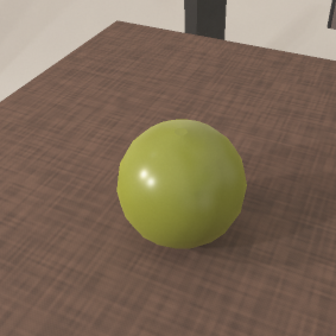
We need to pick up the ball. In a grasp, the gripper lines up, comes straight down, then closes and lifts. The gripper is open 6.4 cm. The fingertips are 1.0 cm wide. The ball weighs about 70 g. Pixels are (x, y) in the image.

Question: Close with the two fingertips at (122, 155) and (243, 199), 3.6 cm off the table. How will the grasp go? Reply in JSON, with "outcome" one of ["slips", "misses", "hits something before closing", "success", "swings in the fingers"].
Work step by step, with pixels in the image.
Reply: Way in: clear.
The fingers overlap it by 2.4 cm from their tips.
Width at the pads: 5.8 cm
Once gripped, the pads press on it about 10° from head-on.
Weight: about 70 g
Center of mass: (181, 183), 0.2 cm horizontally from the middle of where it's gripped
The pads can hold that.
Answer: {"outcome": "success"}
